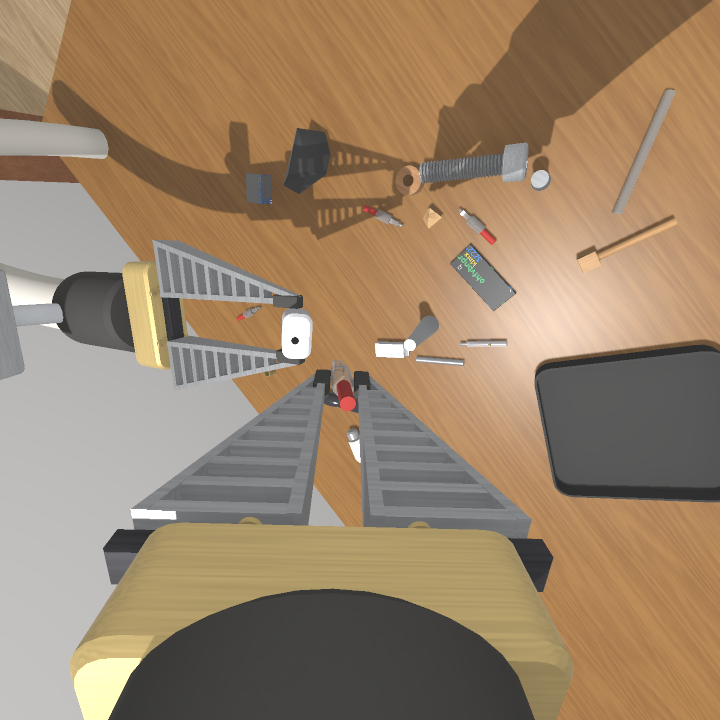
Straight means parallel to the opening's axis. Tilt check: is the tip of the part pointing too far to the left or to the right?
right

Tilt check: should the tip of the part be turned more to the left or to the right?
left

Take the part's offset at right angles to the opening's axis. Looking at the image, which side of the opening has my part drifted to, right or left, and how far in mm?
Right, 18 mm

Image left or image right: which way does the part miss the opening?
Image right

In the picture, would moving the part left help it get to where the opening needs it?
Yes

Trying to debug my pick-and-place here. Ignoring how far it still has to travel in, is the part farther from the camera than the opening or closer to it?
Farther

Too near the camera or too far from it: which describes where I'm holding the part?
Too far from it.
